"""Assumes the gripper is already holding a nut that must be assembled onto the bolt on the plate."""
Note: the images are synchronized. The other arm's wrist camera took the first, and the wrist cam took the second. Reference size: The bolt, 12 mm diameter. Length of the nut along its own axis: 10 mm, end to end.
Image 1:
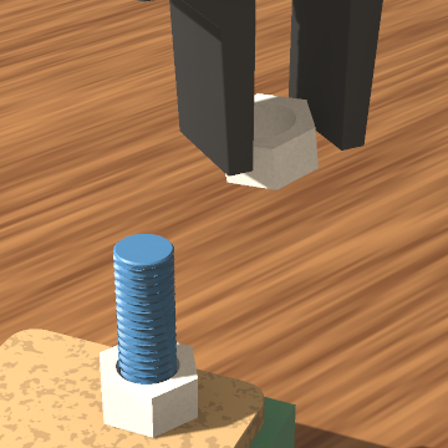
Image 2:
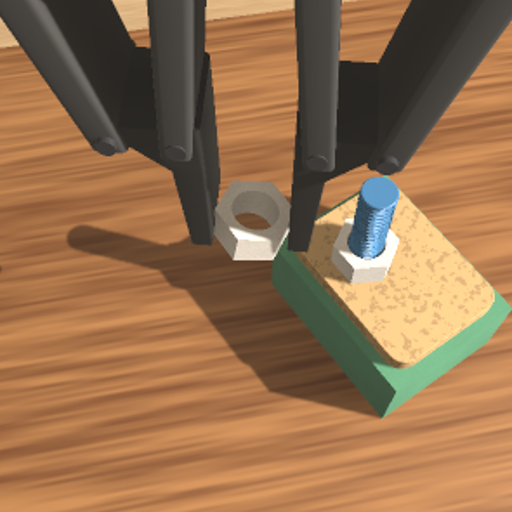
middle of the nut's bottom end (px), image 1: [269, 161]
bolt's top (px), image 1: [143, 248]
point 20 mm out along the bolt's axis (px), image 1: [140, 153]
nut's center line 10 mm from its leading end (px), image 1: [265, 121]
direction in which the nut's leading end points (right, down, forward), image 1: [0.10, 0.75, 0.66]
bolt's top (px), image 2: [379, 192]
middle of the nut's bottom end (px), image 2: [250, 231]
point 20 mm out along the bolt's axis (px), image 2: [391, 147]
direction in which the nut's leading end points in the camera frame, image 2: [-0.17, 0.41, 0.89]
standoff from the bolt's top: 1.9 mm
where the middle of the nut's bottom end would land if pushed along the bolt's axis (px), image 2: [250, 235]
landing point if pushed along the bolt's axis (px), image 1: [269, 169]
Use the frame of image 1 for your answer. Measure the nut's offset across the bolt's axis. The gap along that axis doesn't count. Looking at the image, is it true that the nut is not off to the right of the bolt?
No
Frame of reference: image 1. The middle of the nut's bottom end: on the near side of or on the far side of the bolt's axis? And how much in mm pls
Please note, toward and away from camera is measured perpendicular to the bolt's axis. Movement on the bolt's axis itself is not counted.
32.4 mm to the far side
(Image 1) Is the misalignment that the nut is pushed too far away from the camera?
Yes
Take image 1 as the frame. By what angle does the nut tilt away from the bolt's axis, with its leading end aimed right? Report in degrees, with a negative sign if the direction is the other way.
7
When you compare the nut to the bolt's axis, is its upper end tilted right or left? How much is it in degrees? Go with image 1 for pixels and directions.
7 deg left
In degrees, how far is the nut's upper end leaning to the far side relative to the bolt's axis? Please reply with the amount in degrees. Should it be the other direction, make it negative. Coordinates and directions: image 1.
-6
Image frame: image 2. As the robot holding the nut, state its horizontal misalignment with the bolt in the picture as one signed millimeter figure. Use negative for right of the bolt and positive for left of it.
+35.7 mm
